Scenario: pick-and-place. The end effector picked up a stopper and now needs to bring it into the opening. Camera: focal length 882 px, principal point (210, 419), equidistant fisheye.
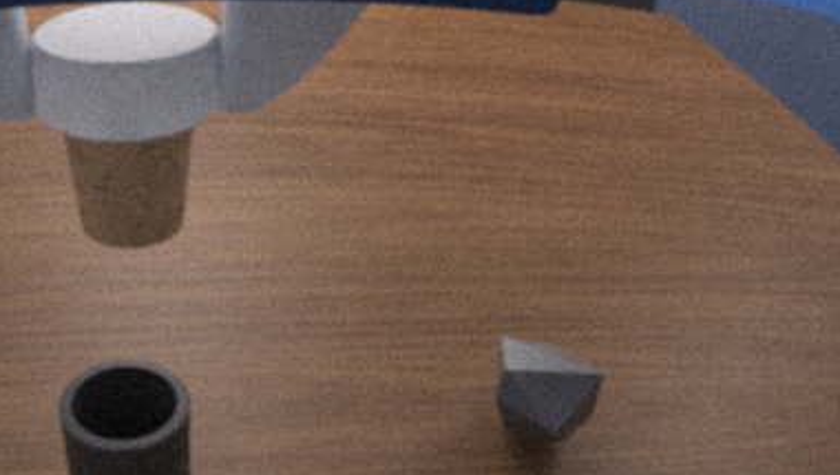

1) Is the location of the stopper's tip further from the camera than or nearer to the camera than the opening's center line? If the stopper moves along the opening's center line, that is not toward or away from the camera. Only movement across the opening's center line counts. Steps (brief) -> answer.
Lower end at (132, 220), opening at (124, 401)
Gap along the axis ≈ 47.2 mm
Pushed straight in, it lands at (141, 384)
Its miss has a component of 16.4 px further from the camera
Scale that way ≈ 2.83 px/mm
Offset = 16.4 / 2.83 = 5.8 mm
Answer: Further

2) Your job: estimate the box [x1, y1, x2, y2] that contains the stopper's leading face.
[81, 194, 184, 248]

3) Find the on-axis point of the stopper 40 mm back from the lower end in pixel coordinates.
(125, 42)

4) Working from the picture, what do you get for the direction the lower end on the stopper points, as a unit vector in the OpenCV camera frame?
[-0.01, 0.71, 0.71]

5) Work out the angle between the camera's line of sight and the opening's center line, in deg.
46°
